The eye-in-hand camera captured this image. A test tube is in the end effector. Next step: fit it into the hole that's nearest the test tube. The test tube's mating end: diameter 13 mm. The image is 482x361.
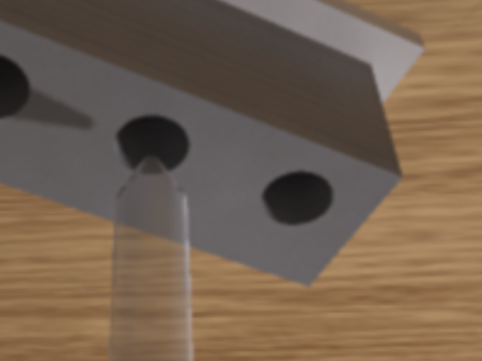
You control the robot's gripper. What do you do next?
It's lined up and straight, so guide it straight in.
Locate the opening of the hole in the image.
(151, 145)
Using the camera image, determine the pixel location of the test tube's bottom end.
(151, 162)
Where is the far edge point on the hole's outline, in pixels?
(151, 174)
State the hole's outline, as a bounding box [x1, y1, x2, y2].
[113, 115, 189, 174]
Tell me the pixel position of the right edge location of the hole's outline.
(189, 145)
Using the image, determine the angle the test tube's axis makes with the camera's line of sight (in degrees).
40
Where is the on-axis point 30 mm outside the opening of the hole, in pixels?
(151, 255)
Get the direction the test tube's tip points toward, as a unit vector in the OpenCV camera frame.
[0.00, -0.72, 0.70]
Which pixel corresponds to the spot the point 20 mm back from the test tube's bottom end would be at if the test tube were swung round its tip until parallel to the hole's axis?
(151, 235)
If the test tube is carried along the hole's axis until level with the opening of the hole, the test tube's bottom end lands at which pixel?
(151, 143)
